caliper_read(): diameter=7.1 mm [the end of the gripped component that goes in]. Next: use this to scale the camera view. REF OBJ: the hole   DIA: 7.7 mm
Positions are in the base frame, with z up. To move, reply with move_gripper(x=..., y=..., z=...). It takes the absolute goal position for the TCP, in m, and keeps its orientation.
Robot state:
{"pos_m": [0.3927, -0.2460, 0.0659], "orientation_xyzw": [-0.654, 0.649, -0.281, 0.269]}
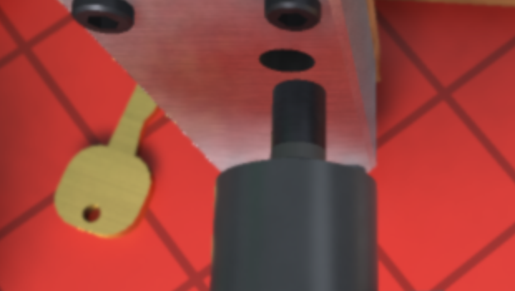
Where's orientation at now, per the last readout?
[-0.654, 0.649, -0.281, 0.269]
